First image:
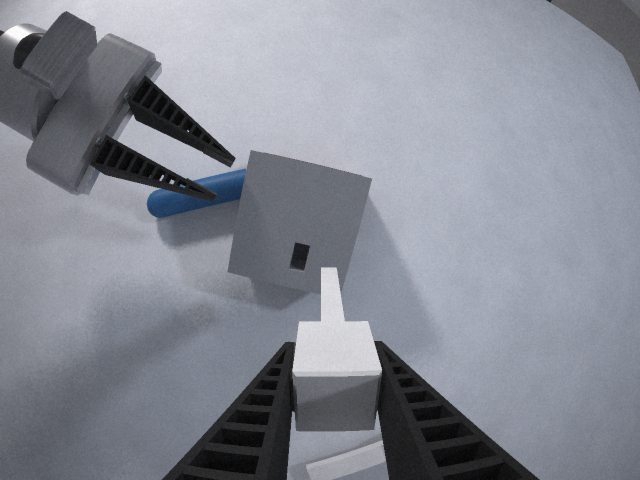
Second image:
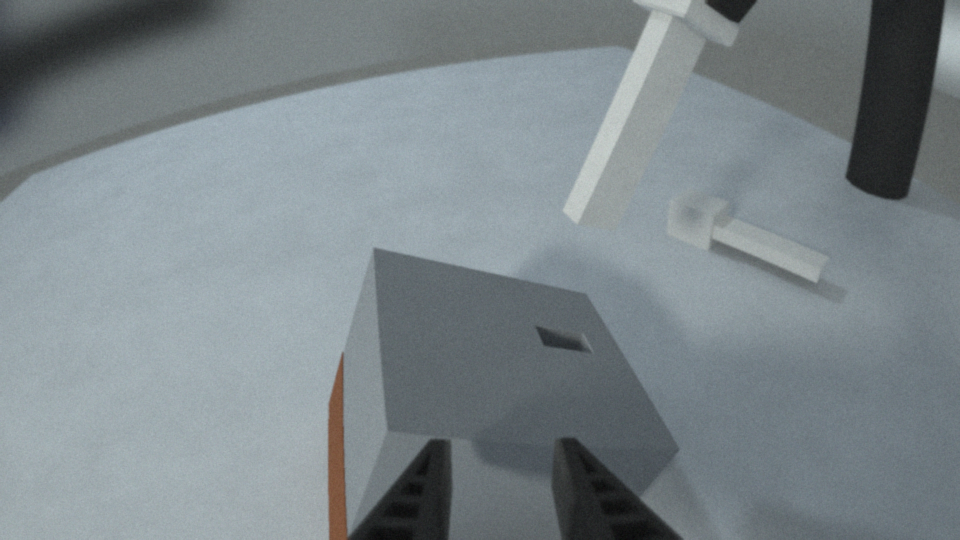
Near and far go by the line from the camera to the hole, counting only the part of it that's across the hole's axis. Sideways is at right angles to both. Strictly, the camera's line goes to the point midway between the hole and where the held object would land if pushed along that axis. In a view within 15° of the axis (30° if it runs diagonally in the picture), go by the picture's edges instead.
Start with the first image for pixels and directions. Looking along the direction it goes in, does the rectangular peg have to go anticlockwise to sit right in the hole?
No

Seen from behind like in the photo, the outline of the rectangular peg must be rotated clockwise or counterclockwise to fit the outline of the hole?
clockwise

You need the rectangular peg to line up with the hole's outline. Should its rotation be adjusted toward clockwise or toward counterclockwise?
It should be adjusted toward clockwise.

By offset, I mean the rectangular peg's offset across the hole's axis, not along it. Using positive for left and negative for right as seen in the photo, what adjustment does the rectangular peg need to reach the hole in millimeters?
+19.7 mm

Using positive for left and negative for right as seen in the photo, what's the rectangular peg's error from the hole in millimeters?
-19.7 mm

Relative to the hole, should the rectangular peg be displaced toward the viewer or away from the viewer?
Toward the viewer

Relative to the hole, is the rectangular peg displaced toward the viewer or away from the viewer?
Away from the viewer
